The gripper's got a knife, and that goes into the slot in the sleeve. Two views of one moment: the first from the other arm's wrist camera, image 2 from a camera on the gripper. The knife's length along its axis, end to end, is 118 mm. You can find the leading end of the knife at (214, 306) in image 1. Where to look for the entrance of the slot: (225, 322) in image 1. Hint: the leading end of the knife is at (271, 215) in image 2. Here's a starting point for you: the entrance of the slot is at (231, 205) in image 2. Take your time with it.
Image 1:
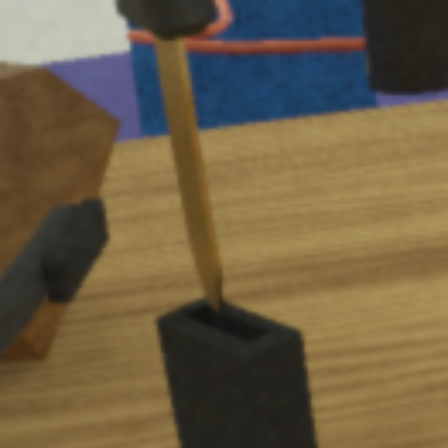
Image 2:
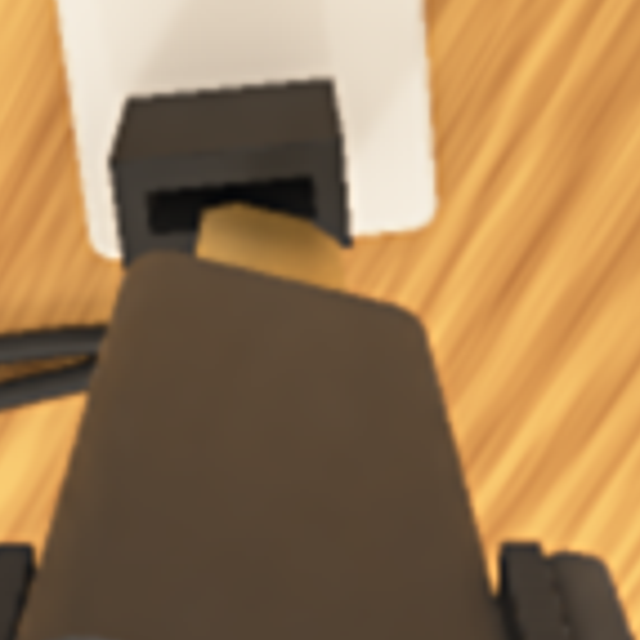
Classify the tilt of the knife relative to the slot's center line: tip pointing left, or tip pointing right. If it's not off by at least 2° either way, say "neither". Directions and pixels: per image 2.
neither
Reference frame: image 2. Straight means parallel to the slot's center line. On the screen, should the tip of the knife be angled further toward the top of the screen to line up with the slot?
Yes
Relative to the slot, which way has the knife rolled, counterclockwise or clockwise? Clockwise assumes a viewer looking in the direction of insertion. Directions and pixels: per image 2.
Clockwise
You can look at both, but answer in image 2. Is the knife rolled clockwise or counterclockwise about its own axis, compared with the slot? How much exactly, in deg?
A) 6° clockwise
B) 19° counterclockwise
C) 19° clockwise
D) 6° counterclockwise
C
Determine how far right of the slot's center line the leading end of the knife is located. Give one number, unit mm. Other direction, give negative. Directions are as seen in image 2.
4
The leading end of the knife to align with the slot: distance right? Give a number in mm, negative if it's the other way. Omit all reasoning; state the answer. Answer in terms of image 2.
-4
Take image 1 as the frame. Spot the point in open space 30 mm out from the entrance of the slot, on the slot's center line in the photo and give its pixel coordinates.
(198, 128)
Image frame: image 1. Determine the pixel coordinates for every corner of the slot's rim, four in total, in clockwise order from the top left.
(182, 314), (205, 304), (271, 331), (248, 342)
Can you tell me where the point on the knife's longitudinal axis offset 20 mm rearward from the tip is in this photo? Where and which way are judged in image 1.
(191, 182)
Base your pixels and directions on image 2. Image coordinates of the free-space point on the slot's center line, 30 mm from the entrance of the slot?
(227, 295)
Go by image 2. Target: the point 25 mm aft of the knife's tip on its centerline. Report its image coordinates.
(270, 277)
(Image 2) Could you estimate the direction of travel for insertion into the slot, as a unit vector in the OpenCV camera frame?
[-0.02, -0.43, 0.90]
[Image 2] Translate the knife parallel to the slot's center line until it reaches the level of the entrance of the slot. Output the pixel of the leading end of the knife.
(271, 211)
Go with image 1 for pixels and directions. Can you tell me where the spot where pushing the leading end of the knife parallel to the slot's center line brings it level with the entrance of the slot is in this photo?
(215, 314)
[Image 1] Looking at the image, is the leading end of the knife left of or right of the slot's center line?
Left
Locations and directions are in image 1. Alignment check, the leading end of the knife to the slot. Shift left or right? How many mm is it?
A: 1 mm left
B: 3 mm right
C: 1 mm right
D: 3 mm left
C
